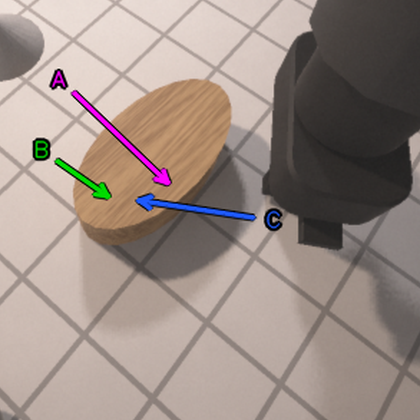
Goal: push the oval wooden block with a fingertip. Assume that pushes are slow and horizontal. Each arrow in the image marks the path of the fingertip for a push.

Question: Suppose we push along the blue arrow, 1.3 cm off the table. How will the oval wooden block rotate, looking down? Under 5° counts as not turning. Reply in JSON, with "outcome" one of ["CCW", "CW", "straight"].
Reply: {"outcome": "CW"}
